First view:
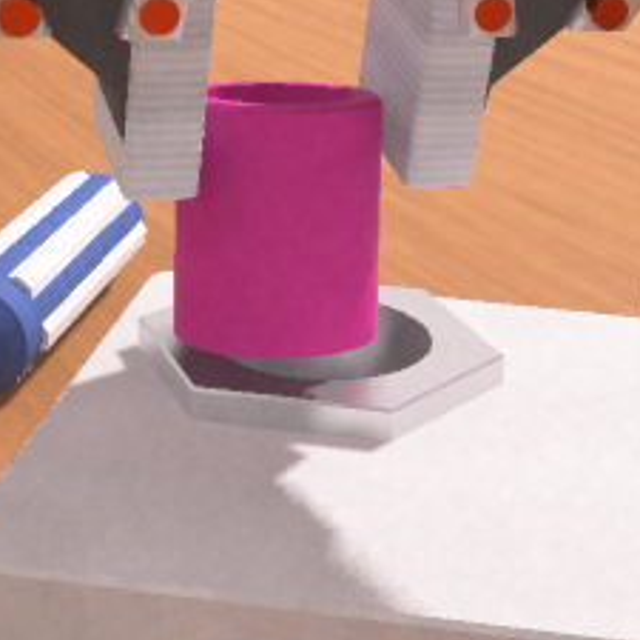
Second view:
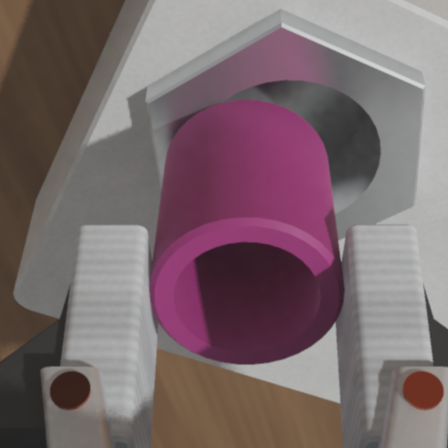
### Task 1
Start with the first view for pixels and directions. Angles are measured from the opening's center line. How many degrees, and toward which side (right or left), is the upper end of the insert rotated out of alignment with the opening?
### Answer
2° to the left
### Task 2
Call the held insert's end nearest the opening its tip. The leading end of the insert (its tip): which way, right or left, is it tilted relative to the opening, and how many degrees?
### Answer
Right, 2°
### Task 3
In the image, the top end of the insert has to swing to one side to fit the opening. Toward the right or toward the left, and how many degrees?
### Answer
Toward the right, 2°
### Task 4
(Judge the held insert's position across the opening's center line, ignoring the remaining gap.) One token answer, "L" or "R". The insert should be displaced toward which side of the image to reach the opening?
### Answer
R
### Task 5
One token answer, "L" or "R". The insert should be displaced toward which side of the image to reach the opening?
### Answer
R
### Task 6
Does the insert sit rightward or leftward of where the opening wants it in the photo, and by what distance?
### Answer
Leftward, 5.6 mm
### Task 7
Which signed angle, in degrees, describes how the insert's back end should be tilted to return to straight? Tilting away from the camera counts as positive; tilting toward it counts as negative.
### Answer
-6°
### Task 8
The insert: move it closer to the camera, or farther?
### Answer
Farther
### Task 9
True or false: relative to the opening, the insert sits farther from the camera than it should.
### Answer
False
